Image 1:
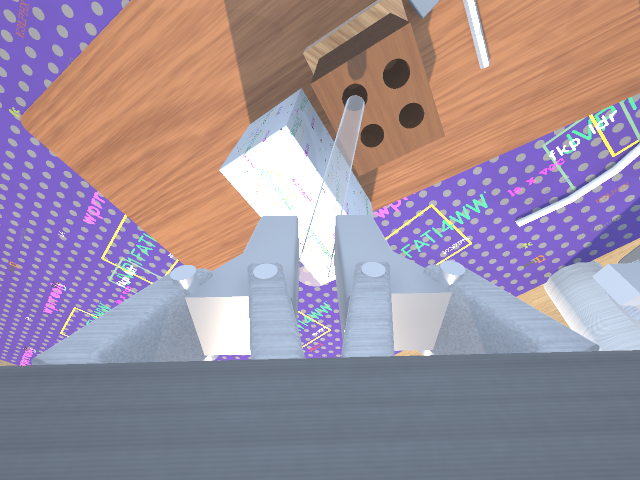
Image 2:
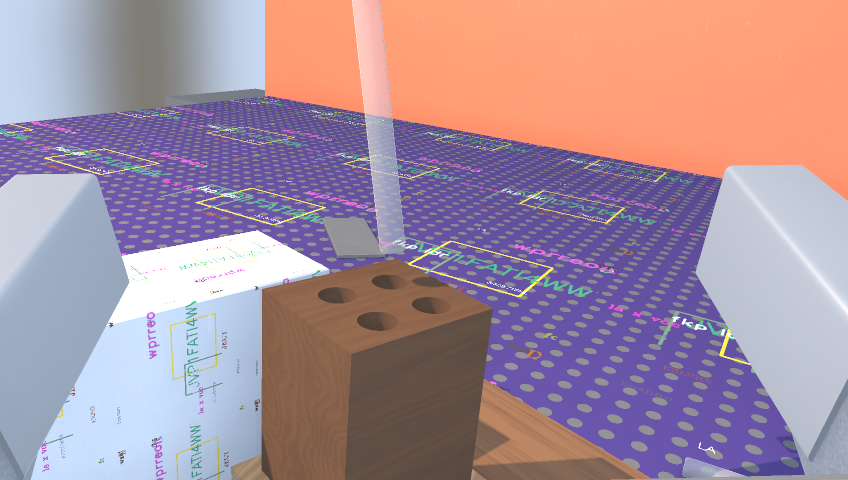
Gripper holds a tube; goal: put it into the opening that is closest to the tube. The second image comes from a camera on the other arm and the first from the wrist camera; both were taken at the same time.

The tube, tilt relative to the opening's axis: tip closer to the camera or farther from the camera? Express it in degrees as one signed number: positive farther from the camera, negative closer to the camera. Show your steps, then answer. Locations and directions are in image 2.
If it were straight, the tube would be seen about 69° from end-on
It's seen about 76° from end-on
Its tail end leans 76 - 69 = 7° farther from the camera, so its tip points closer to the camera
Answer: -7
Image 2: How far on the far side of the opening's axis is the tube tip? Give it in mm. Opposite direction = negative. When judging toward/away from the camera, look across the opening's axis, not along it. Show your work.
Image 2: tip at [393, 250], opening at [390, 281]
Image 1: tip at [355, 103], opening at [354, 97]
Let g be the gap along the axis, d the offset away from image 2's camera, and s the offset to the right in image 2
s ≈ 0.2 mm
In image 2 it looks 10.4 mm out along the axis: 0.92 g + 0.39 d = 10.4
In image 1 it looks 0.0 mm across the axis (right is positive): -0.93 d + 0.37 s = 0.0
Solving: g = 11.3 mm, d = 0.1 mm
Answer: +0.1
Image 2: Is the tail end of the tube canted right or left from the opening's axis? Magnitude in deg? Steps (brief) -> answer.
Tip at [393, 250]
50 mm back along its center line: [376, 98]
If it were straight, that would be at [404, 100]
The difference has a component of 27.7 px left
At about 3.2 px/mm, that's 27.7 / 3.2 = 8.7 mm
Its tail end leans asin(8.7 / 50) = 10° that way, so its tip points right
Answer: 10 deg left
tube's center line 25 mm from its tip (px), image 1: [348, 130]
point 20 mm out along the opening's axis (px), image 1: [356, 109]
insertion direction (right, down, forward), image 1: [0.05, -0.64, 0.76]
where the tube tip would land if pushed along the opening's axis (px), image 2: [390, 281]
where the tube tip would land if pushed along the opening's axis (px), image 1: [354, 97]
